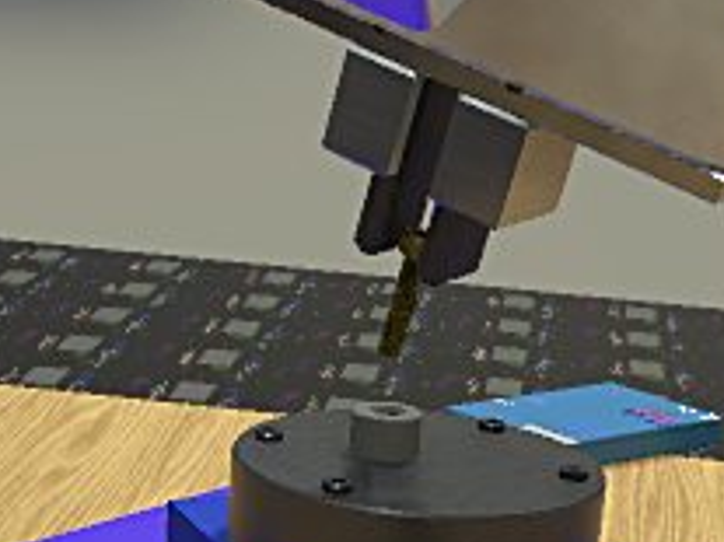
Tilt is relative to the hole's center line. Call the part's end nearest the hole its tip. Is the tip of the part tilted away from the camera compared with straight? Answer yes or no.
yes

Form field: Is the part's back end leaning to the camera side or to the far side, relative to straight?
The back end leans 10° to the camera side.

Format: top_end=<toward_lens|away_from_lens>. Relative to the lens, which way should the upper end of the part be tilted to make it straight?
top_end=away_from_lens

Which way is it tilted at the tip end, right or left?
left

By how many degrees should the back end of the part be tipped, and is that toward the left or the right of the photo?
11°, toward the left.
